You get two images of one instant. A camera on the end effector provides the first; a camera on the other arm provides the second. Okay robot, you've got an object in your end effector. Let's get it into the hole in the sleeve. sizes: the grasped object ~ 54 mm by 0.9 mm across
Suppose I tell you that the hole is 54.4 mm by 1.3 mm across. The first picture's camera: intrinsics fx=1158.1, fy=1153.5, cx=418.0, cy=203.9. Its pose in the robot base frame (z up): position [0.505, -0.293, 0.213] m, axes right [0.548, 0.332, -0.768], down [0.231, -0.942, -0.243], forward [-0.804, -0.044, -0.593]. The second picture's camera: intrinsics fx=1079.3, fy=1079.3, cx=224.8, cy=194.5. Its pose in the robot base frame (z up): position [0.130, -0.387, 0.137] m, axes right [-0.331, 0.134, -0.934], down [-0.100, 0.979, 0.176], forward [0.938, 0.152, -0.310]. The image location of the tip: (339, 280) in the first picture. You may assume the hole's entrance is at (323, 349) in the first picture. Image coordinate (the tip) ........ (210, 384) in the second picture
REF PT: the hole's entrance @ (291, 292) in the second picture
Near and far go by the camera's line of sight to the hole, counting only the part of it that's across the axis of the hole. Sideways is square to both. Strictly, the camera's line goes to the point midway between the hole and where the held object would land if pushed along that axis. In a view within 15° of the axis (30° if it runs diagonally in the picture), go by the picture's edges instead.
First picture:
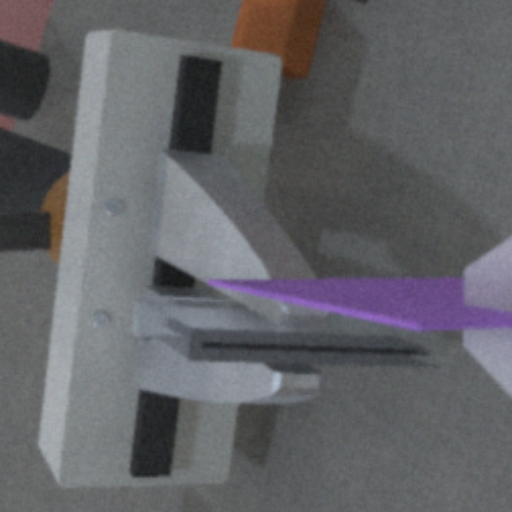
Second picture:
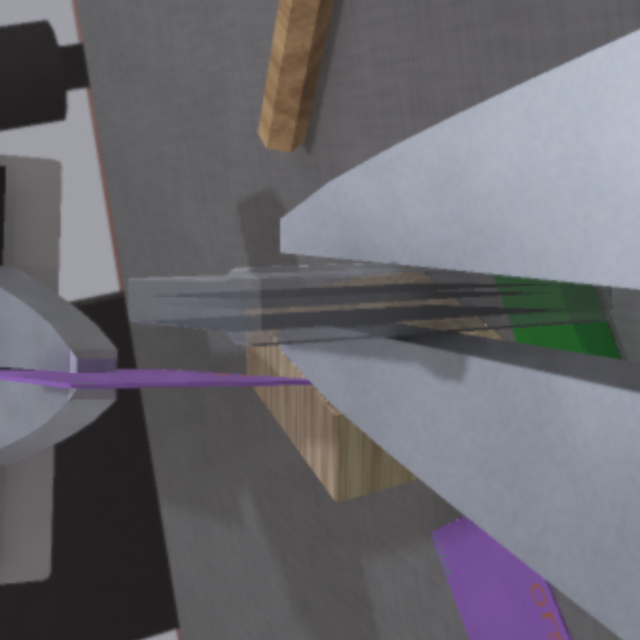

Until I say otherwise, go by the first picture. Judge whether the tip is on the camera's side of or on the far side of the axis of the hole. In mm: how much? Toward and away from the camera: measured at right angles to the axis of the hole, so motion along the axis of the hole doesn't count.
10.9 mm to the camera's side
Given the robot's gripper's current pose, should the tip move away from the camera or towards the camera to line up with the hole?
Away
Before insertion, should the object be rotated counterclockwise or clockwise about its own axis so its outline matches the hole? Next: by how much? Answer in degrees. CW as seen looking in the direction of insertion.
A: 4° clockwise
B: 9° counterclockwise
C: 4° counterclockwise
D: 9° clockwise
A
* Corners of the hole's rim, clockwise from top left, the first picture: (207, 342), (429, 349), (429, 355), (207, 348)
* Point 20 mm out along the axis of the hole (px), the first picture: (362, 365)
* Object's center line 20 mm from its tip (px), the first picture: (382, 287)
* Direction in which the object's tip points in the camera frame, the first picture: [-0.46, -0.01, 0.89]
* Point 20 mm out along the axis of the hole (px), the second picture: (237, 291)
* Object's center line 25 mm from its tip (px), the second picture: (156, 379)
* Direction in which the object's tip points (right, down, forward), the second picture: [0.45, -0.12, -0.88]
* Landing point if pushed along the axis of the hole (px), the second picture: (260, 394)
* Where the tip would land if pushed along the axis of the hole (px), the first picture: (303, 270)
